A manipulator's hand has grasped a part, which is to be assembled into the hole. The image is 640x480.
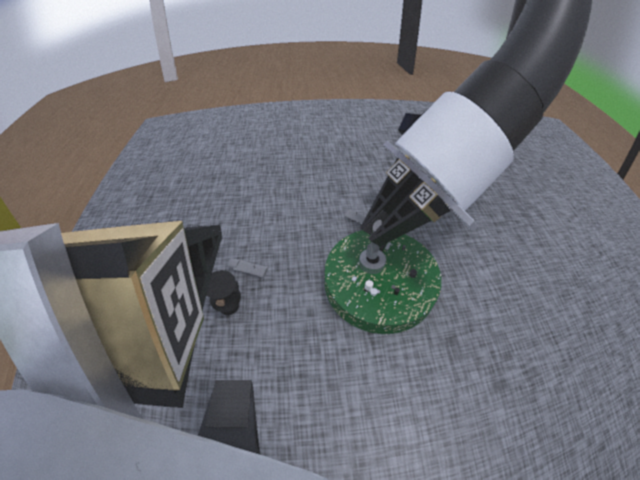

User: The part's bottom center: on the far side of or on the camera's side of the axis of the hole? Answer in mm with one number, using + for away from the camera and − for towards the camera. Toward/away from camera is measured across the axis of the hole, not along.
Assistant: 2.0
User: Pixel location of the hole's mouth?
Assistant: [372, 258]
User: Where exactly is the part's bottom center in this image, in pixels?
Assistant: [371, 254]
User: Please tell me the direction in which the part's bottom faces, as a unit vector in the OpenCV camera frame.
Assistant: [0.01, 0.66, 0.75]
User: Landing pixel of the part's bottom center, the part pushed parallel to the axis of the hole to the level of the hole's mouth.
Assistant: [371, 256]
